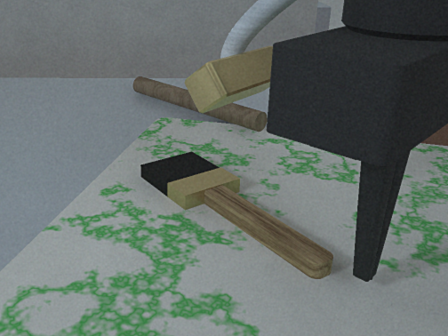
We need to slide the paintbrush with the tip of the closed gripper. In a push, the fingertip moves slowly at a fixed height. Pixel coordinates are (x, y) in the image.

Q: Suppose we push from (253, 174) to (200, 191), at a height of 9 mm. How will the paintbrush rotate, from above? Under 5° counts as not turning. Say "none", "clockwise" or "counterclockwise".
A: counterclockwise
